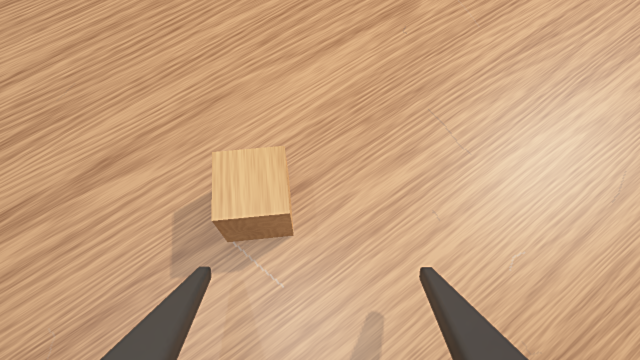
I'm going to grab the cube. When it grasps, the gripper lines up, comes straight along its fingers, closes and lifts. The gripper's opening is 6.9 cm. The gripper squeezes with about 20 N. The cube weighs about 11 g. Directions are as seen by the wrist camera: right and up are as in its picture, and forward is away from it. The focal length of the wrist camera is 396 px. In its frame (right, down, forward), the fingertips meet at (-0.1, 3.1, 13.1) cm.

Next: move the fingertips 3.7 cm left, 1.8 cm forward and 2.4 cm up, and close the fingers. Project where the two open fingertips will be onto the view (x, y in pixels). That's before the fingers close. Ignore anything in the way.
(125, 197) and (308, 198)

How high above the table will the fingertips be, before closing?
1.3 cm

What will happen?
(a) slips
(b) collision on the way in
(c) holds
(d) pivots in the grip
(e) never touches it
c
